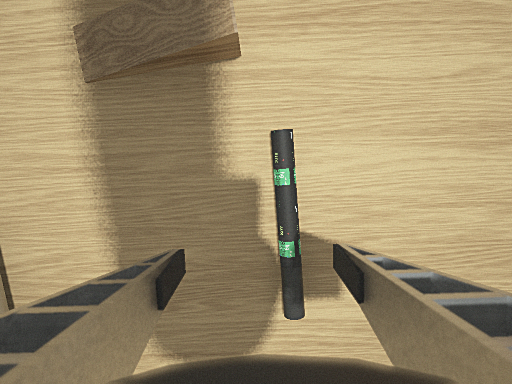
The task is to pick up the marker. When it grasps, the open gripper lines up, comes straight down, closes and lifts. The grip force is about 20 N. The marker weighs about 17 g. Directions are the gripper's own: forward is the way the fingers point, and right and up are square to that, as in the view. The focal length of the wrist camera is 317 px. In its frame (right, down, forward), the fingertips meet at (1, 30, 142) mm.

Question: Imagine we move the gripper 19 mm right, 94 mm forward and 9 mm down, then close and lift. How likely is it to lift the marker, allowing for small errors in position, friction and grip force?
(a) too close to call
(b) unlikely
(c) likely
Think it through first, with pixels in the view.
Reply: Open fingertips: (239, 229) and (327, 226)
Their height above the table: 8 mm
Way in: clear.
The fingers overlap it by 9 mm from their tips.
Width at the pads: 16 mm
Once gripped, the pads press on it head-on.
Weight: about 17 g
Center of mass: (288, 226), 1 mm horizontally from the middle of where it's gripped
The pads can hold that.
Answer: c

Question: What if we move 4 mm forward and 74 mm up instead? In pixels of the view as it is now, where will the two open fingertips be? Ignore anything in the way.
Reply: (177, 92) and (329, 87)
